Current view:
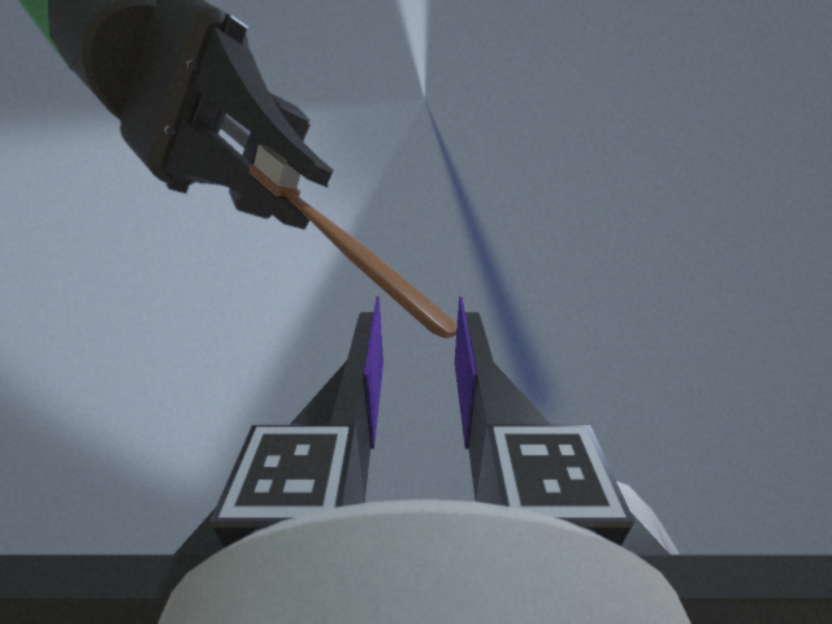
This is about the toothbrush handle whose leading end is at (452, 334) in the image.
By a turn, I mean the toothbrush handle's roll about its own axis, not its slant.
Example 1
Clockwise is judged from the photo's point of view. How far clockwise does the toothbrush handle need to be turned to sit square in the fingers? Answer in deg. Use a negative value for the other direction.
10
